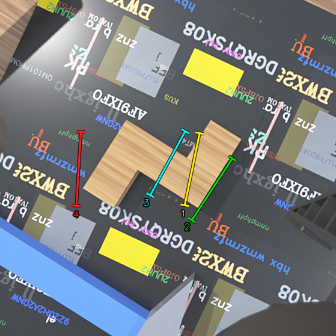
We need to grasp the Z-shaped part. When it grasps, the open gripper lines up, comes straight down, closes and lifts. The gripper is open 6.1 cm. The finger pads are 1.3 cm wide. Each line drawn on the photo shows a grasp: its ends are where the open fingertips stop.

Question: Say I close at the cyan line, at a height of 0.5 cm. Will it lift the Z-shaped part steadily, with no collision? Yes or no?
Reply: Yes
